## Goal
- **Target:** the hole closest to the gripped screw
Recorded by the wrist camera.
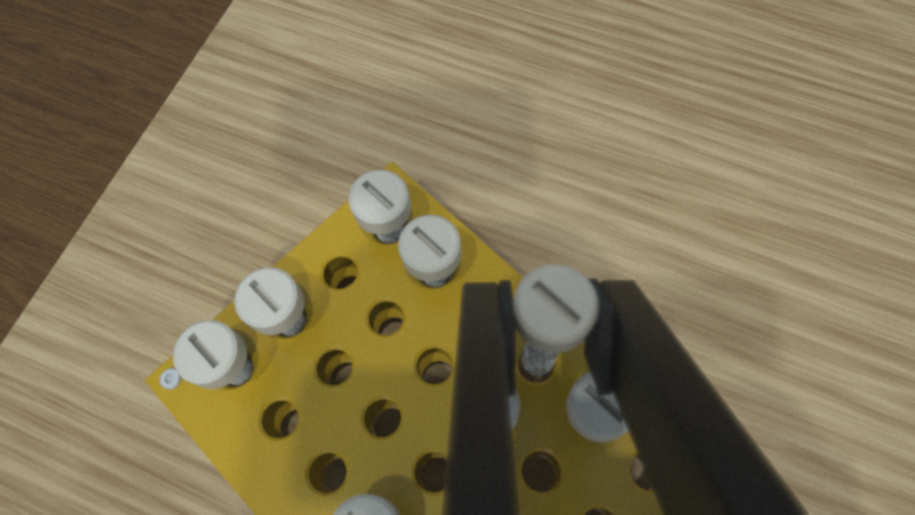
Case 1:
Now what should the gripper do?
It's lined up and straight, so push it straight in.
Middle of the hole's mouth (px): [536, 363]
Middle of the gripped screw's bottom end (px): [537, 360]
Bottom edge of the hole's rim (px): [537, 382]
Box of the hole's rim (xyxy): [517, 345, 554, 382]
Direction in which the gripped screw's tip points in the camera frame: [0.04, 0.36, 0.93]

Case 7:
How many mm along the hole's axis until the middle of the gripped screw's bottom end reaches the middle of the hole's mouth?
Unclear when looking along the axis: about 0 to 11 mm. A look from the side would help.
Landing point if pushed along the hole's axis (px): [536, 364]
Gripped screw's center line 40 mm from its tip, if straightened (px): [552, 315]
